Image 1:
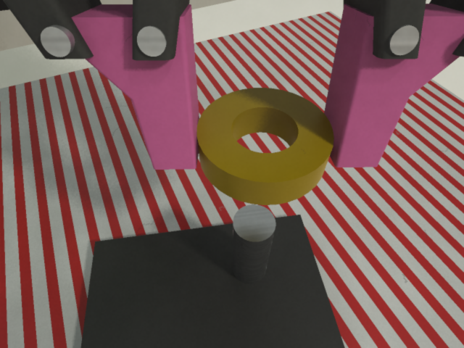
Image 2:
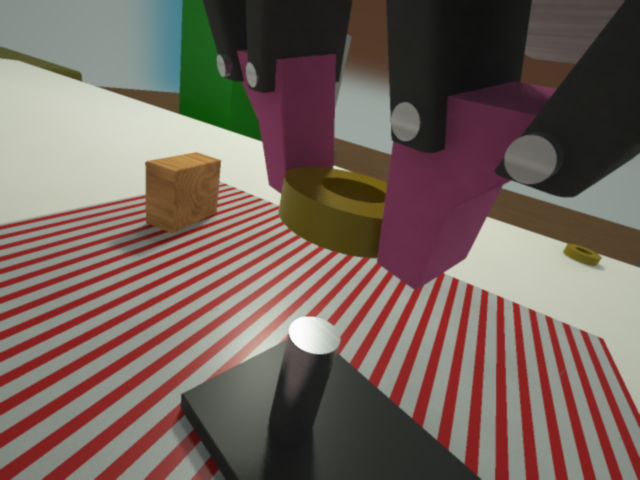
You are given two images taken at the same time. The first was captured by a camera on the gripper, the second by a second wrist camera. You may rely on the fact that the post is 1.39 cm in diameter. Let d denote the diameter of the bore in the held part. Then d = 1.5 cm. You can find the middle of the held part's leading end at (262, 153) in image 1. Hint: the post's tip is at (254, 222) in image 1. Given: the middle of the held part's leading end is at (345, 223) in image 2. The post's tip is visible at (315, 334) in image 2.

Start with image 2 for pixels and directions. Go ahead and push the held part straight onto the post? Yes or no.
Yes. It's lined up and straight, so guide it straight on.
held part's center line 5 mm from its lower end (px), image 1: (263, 138)
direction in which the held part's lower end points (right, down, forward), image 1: [-0.01, 0.63, 0.78]
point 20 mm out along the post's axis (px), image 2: (332, 271)
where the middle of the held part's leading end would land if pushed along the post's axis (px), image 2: (315, 334)
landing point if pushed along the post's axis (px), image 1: (254, 222)
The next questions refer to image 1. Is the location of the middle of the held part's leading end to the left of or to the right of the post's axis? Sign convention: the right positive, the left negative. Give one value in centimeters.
0.0
